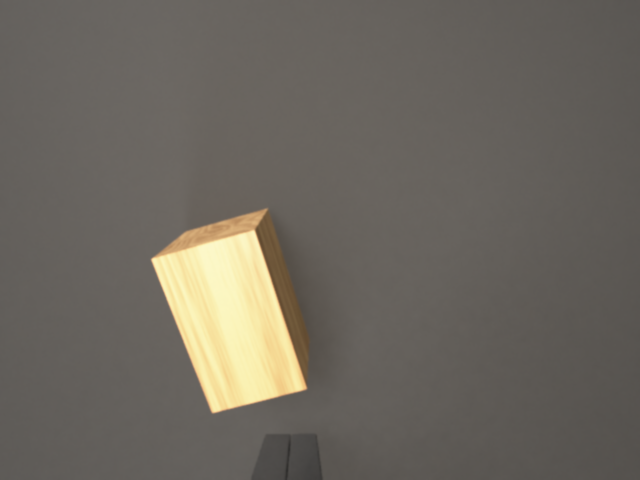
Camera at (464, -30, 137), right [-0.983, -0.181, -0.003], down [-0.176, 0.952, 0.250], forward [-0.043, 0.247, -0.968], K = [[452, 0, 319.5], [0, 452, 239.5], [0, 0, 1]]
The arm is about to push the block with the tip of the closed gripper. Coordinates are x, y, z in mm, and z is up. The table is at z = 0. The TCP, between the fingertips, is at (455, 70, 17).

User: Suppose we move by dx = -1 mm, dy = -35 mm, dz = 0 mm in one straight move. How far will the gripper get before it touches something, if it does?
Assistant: About 19 mm
